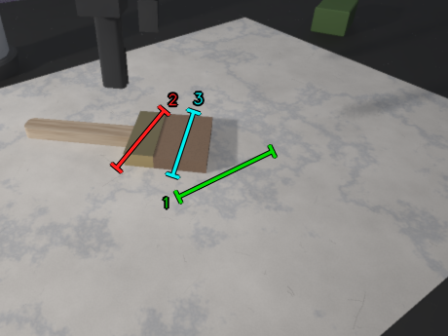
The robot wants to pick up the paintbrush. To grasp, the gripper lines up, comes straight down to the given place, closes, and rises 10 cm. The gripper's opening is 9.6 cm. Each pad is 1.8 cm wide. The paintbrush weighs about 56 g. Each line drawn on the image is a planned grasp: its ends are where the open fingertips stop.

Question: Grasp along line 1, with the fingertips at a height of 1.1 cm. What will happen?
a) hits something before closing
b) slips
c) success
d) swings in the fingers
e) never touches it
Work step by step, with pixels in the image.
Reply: Open fingertips: (178, 196) and (272, 151)
Way in: clear.
Between the pads: nothing. They close 1.0 cm to the side of it.
Answer: e
